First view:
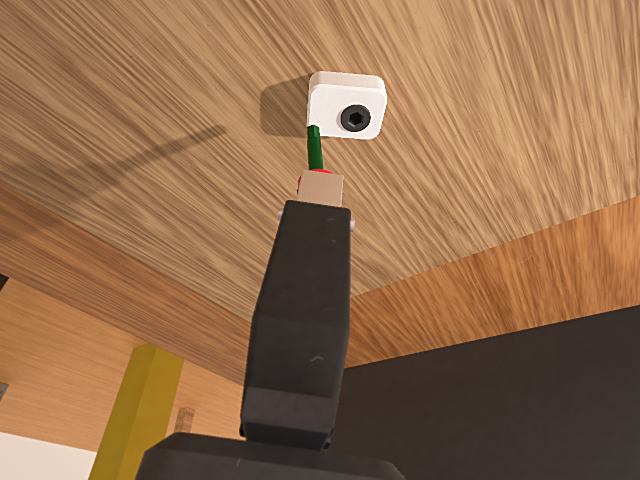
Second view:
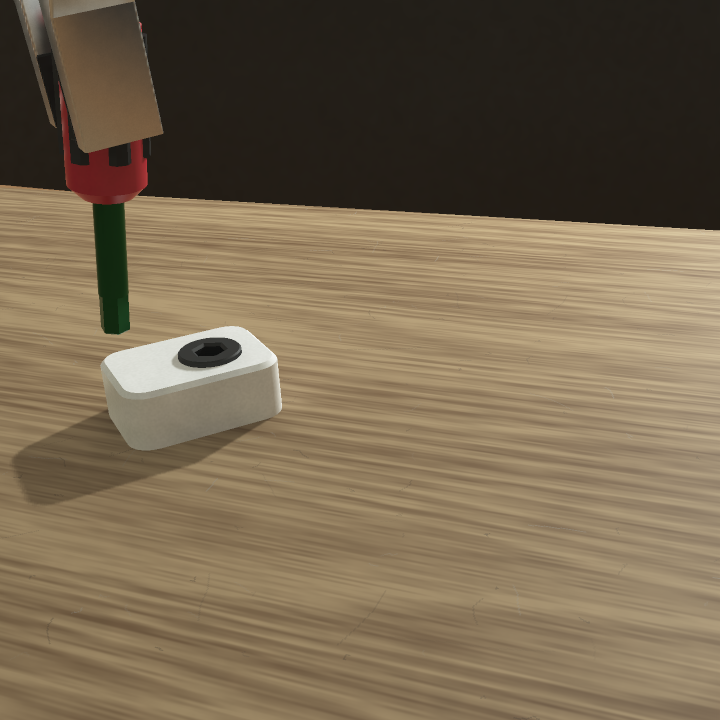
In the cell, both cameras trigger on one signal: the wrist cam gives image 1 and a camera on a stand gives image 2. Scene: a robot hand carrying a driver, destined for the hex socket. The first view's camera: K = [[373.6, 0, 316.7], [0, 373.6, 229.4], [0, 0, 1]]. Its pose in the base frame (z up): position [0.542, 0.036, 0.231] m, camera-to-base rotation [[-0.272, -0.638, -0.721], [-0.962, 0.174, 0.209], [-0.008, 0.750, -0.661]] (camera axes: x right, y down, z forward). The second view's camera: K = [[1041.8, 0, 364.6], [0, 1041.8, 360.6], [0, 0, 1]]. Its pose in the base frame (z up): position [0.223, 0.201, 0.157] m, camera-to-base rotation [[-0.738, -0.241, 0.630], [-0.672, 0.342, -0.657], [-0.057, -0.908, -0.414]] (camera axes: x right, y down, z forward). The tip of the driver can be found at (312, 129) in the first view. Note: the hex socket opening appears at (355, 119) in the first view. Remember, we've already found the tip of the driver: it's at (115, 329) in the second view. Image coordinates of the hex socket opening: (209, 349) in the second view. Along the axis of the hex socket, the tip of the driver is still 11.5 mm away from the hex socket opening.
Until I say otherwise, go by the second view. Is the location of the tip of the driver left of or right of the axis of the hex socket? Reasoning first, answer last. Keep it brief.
Tip at (115, 329), hex socket at (209, 349)
Gap along the axis ≈ 11.5 mm
Pushed straight in, it lands at (122, 371)
Its miss has a component of 89.0 px left
Scale that way ≈ 3.94 px/mm
Offset = 89.0 / 3.94 = 22.6 mm
Answer: left
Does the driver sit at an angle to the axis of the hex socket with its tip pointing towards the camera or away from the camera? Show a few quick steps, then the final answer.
If it were straight, the driver would be seen about 69° from end-on
It's seen about 64° from end-on
Its rear end leans 69 - 64 = 5° towards the camera, so its tip points away from the camera
Answer: away
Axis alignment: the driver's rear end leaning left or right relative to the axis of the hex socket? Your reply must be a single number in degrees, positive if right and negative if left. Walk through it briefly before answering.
Tip at (115, 329)
30 mm back along its center line: (109, 215)
If it were straight, that would be at (95, 213)
The difference has a component of 13.1 px right
At about 4.33 px/mm, that's 13.1 / 4.33 = 3.0 mm
Its rear end leans asin(3.0 / 30) = 6° that way, so its tip points left
Answer: 6
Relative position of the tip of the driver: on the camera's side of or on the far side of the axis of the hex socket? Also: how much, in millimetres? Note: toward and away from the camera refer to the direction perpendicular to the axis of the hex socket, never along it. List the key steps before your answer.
The second view: tip at (115, 329), hex socket at (209, 349)
The first view: tip at (312, 129), hex socket at (355, 119)
Let g be the gap along the axis, d the offset away from the second view's camera, and s the offset to the right in the second view
s ≈ -22.6 mm
In the second view it looks 7.8 mm out along the axis: 0.92 g + 0.39 d + 0.02 s = 7.8
In the first view it looks 1.7 mm out along the axis: 0.54 g - 0.74 d + 0.4 s = 1.7
Solving: g = 11.5 mm, d = -6.1 mm
Answer: 6.1 mm to the camera's side
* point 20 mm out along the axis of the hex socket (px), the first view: (358, 141)
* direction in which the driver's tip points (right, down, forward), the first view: [-0.06, -0.82, 0.57]
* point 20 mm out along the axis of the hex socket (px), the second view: (200, 277)
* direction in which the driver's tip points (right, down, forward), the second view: [-0.06, 0.88, 0.47]
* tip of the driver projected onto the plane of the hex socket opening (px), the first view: (313, 117)
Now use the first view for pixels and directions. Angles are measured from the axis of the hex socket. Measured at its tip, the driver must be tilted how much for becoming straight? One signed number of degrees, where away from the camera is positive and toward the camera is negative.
+7°
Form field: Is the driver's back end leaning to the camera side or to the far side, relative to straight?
The back end leans 7° to the far side.
